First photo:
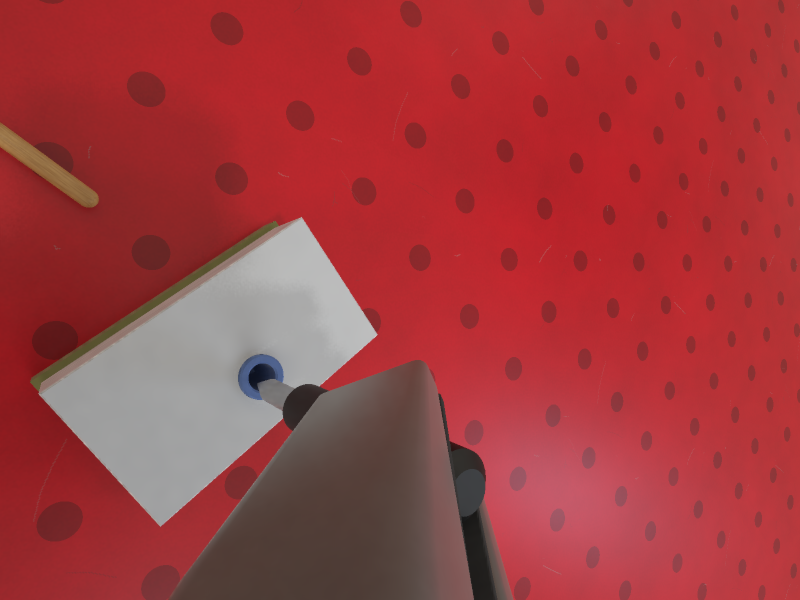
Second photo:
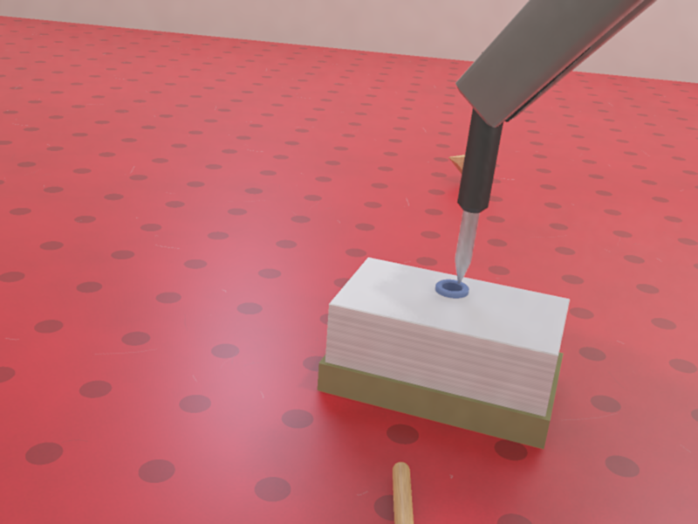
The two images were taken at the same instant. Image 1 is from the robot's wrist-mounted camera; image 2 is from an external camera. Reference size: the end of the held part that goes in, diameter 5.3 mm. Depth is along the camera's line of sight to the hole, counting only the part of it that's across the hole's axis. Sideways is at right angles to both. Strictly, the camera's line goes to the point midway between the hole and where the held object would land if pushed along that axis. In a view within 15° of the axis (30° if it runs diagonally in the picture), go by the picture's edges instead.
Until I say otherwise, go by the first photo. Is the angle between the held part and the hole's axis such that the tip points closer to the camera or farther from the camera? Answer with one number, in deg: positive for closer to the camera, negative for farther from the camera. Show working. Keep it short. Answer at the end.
Tip at (258, 384)
50 mm back along its center line: (366, 439)
If it were straight, that would be at (357, 418)
The difference has a component of 15.8 px farther from the camera
At about 5.25 px/mm, that's 15.8 / 5.25 = 3.0 mm
Its tail end leans asin(3.0 / 50) = 3° that way, so its tip points closer to the camera
=> 3

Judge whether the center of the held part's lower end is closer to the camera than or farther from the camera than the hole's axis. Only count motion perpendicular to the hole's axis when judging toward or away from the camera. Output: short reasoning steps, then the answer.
The first photo: tip at (258, 384), hole at (262, 377)
The second photo: tip at (459, 283), hole at (452, 286)
Let g be the gap along the axis, d the offset away from the first photo's camera, and s the offset downward in the first photo
s ≈ 1.8 mm
In the first photo it looks -0.3 mm out along the axis: 0.33 g + 0.94 d - 0.02 s = -0.3
In the second photo it looks 1.2 mm out along the axis: 0.9 g + 0.39 d + 0.17 s = 1.2
Solving: g = 1.3 mm, d = -0.7 mm
=> closer

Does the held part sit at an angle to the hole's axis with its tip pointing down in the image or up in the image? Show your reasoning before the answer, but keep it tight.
Tip at (258, 384)
50 mm back along its center line: (366, 439)
If it were straight, that would be at (357, 418)
The difference has a component of 18.1 px down in the image
At about 6.33 px/mm, that's 18.1 / 6.33 = 2.9 mm
Its tail end leans asin(2.9 / 50) = 3° that way, so its tip points up in the image
=> up
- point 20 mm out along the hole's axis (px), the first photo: (293, 386)
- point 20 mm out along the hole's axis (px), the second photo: (460, 229)
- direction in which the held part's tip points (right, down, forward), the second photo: [-0.11, 0.93, 0.35]
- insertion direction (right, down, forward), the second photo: [-0.07, 0.91, 0.42]
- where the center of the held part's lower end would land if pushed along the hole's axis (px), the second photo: (458, 286)
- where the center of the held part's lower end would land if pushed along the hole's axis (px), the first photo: (257, 383)

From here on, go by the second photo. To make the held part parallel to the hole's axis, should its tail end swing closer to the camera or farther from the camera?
closer

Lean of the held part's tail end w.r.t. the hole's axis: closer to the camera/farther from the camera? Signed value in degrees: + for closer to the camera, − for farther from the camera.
-4

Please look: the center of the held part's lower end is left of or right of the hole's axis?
right

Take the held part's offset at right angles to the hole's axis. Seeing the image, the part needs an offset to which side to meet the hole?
The left
